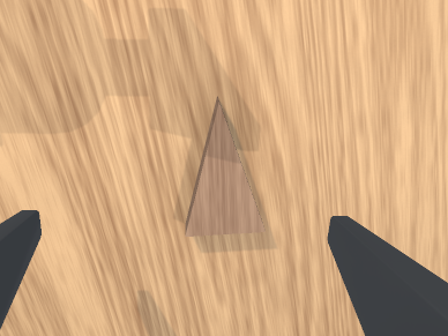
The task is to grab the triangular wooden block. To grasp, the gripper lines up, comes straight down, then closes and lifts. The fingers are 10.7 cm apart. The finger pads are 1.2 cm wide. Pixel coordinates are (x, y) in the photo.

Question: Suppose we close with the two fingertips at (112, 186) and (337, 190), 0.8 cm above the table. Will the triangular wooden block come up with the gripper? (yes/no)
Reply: yes
